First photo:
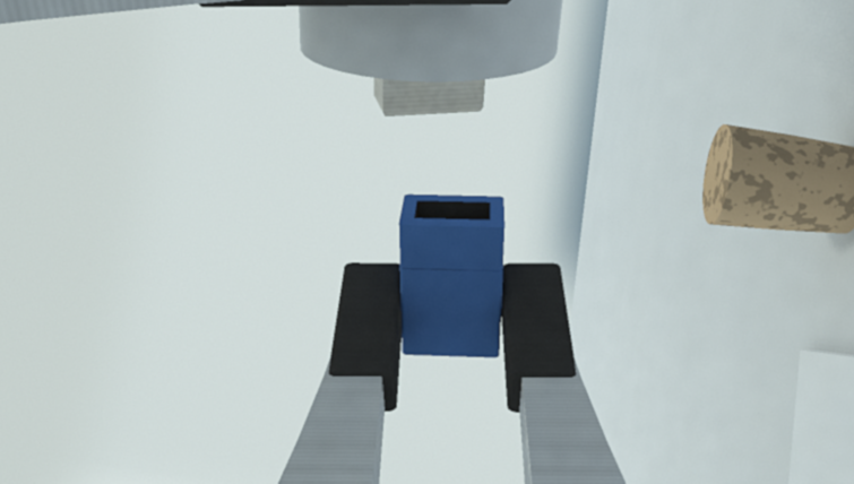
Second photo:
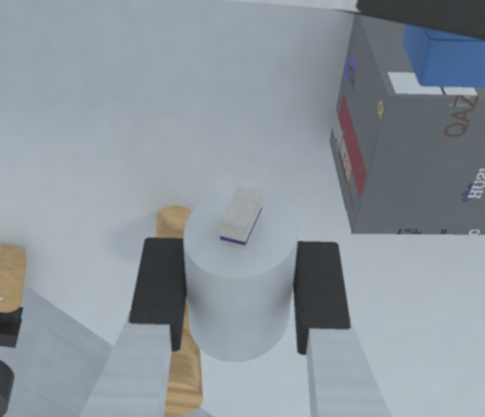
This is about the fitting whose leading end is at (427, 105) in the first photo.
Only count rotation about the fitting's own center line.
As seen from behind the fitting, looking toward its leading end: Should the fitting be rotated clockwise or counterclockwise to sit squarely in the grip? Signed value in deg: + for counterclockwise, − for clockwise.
-17
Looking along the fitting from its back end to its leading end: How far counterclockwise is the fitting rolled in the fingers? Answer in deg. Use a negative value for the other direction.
17
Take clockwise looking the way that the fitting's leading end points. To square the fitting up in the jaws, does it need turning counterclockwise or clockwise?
Clockwise
